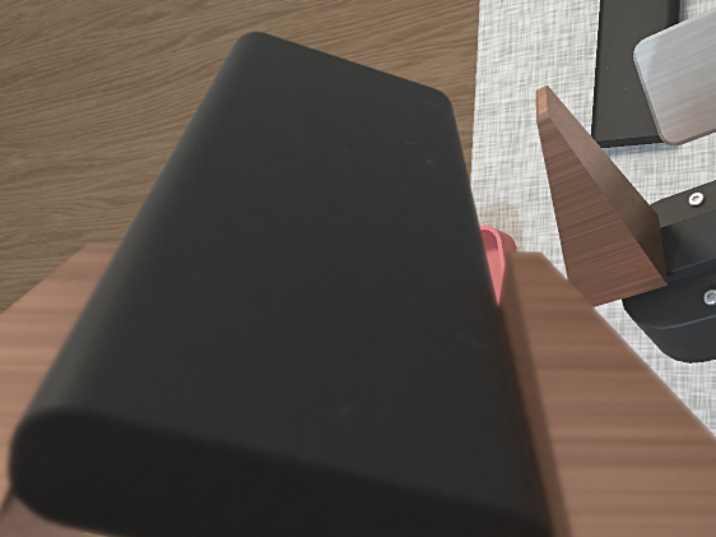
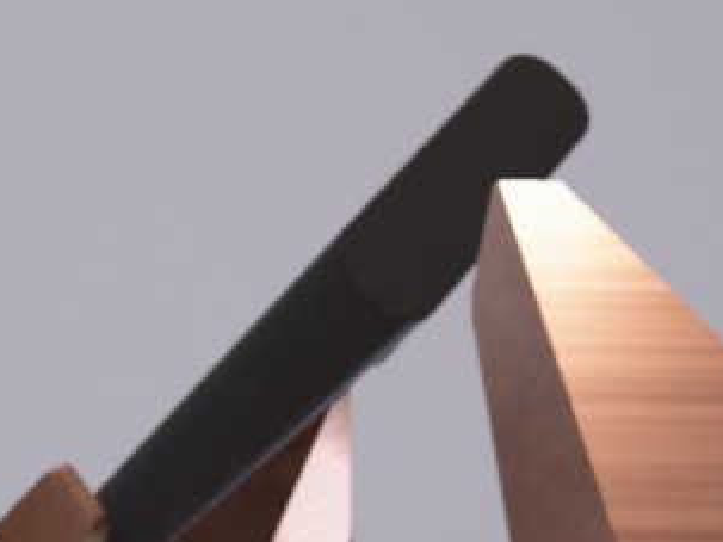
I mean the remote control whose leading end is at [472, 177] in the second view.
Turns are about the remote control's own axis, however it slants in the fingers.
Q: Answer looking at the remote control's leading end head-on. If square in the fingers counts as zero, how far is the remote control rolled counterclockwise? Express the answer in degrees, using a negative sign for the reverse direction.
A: 17
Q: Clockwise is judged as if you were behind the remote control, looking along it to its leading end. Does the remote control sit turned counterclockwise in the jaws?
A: No
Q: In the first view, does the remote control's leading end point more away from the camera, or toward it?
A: Away
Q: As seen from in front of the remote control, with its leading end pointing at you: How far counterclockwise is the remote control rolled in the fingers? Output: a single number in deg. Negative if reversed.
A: 17
